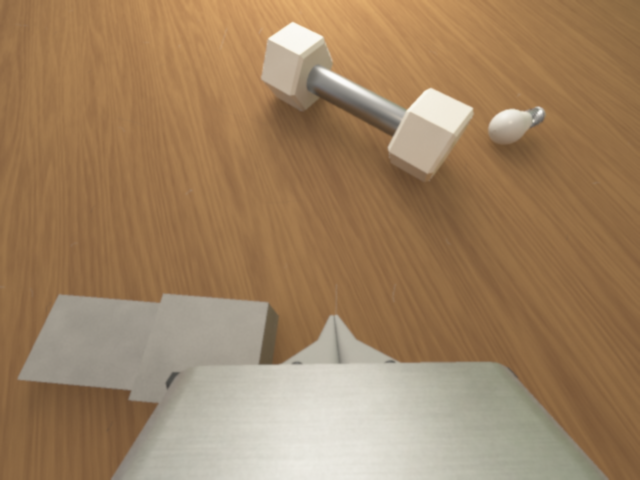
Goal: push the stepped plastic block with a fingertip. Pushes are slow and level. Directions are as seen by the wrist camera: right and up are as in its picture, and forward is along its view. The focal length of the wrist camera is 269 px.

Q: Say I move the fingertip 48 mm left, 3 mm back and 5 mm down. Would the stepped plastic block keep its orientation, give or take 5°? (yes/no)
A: yes
